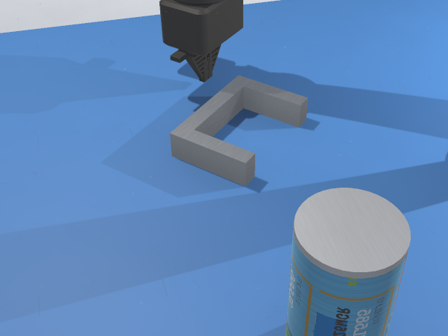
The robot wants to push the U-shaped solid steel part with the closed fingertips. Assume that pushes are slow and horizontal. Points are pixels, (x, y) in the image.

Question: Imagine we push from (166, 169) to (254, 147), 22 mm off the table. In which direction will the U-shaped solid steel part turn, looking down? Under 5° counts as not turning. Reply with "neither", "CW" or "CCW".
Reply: CCW
